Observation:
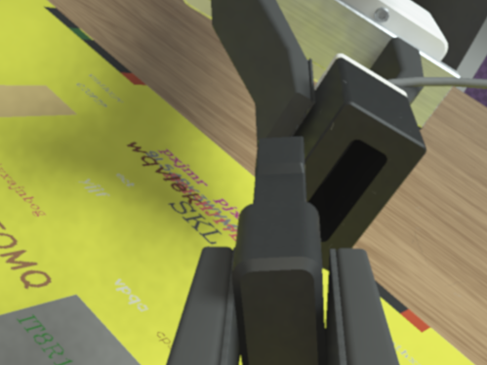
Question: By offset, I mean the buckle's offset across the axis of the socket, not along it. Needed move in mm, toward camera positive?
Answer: -11 mm
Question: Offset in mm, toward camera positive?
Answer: 11 mm
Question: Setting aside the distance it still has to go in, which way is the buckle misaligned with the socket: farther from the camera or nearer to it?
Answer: Nearer
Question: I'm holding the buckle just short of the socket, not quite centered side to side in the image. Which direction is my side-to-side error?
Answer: Leftward.
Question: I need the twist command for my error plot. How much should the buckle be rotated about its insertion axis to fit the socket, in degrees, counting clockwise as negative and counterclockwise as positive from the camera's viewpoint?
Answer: -35°
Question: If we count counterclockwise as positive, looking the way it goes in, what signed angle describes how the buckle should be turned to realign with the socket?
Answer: -35°
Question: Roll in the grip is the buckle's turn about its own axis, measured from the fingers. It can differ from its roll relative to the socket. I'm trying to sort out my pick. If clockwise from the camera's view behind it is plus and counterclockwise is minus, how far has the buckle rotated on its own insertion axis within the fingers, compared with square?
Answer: -4°
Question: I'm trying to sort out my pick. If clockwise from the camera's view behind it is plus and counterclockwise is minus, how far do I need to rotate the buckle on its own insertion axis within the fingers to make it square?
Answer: 4°
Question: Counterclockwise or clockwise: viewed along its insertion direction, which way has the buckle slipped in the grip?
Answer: It has slipped counterclockwise in the grip.
